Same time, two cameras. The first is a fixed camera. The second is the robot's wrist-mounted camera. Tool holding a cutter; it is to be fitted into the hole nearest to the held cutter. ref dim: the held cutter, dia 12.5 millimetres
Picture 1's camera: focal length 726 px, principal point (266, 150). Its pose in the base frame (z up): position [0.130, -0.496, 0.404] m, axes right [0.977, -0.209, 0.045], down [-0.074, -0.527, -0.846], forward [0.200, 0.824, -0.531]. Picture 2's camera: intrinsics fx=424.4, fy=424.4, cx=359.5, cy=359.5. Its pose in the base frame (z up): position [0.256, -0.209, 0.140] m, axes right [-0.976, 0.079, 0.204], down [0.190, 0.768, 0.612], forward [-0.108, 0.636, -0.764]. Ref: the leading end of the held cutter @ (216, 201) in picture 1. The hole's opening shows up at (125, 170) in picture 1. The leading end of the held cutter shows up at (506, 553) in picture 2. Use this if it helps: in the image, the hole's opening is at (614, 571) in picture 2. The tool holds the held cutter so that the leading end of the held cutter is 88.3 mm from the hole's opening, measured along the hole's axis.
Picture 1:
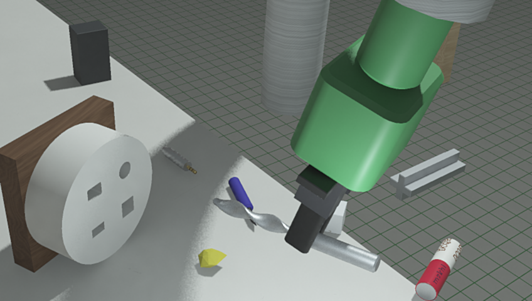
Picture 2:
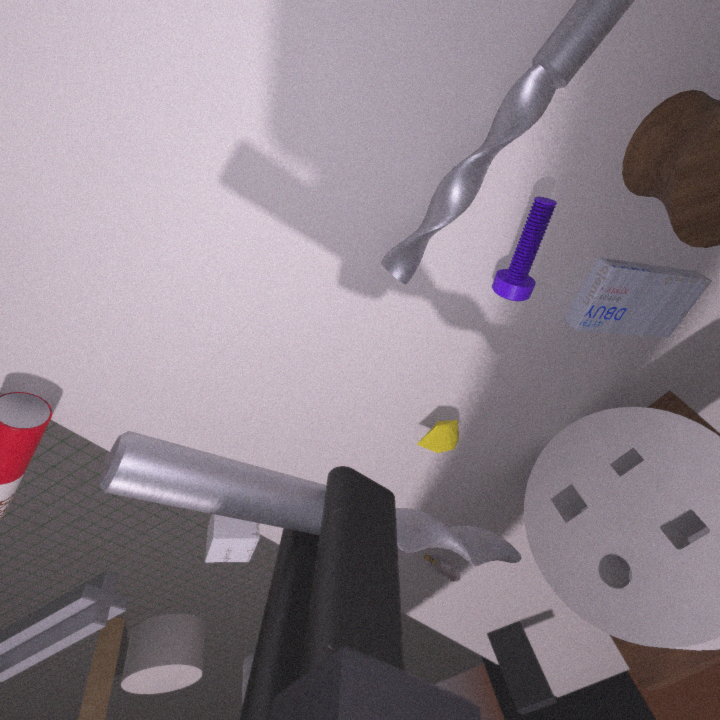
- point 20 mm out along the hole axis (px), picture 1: (145, 178)
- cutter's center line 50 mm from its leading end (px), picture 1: (273, 224)
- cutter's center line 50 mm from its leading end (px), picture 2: (405, 529)
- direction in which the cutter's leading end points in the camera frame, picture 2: [0.78, 0.37, 0.51]
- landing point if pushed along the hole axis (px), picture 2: (620, 580)
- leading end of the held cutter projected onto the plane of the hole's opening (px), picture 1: (124, 165)

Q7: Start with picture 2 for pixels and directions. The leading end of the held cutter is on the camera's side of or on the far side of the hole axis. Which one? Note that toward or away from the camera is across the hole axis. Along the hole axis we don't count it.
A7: camera's side
